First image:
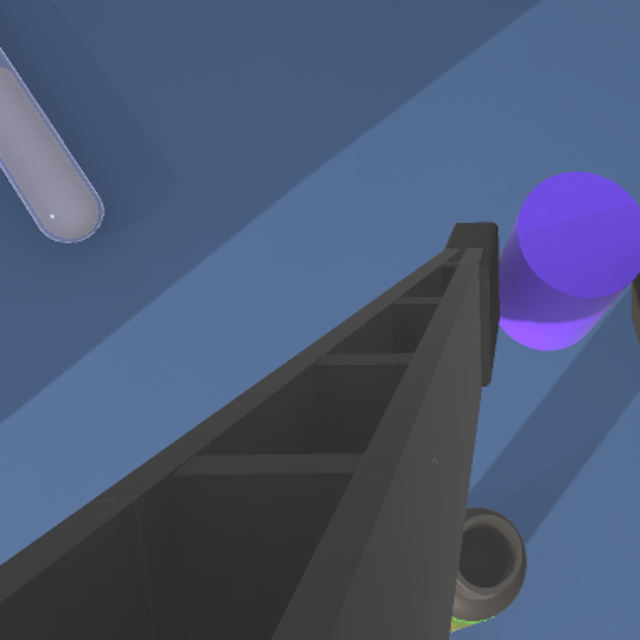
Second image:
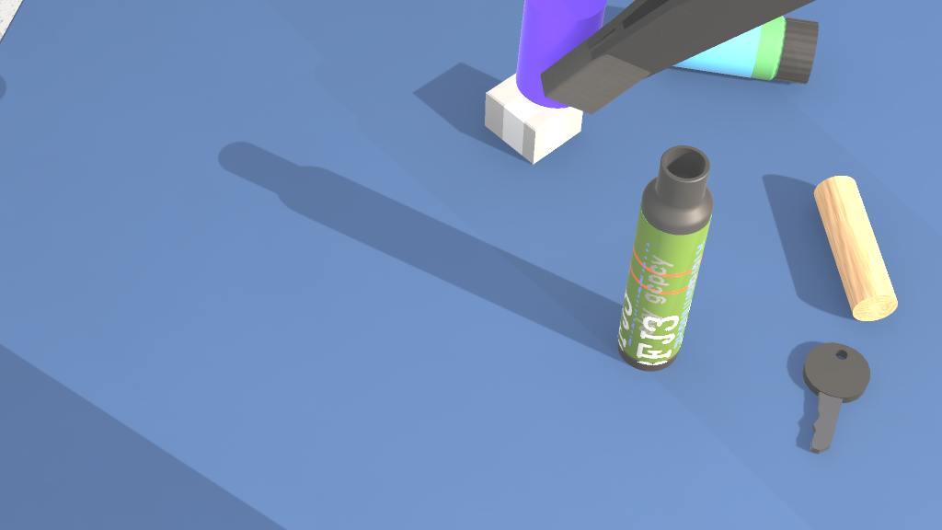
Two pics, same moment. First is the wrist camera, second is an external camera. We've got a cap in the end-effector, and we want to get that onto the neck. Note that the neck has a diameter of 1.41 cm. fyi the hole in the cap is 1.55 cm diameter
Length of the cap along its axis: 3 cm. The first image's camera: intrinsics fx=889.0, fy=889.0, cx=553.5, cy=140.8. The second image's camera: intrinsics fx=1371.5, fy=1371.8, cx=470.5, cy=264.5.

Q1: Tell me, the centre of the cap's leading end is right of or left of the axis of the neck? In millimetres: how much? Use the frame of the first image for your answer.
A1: 4.9 mm right
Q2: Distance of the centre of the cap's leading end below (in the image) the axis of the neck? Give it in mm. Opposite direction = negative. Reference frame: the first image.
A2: -39.1
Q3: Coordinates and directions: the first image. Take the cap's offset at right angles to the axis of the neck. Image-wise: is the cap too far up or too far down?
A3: Too far up
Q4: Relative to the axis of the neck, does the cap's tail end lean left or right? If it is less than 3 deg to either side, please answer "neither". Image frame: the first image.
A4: neither
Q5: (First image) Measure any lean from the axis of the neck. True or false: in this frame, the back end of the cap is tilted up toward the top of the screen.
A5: False
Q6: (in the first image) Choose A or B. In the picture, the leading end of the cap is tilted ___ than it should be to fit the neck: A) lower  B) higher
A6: B
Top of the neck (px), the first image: (486, 553)
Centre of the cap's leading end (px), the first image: (545, 295)
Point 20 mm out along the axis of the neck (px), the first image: (501, 540)
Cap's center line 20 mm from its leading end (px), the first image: (569, 256)
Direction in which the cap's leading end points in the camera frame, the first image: [-0.20, 0.46, 0.87]
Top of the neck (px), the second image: (685, 163)
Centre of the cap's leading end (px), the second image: (553, 81)
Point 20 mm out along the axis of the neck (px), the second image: (695, 114)
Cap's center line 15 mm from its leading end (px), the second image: (559, 39)
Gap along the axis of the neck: 32.5 mm
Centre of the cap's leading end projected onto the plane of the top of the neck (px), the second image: (546, 163)
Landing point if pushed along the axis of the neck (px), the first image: (516, 349)
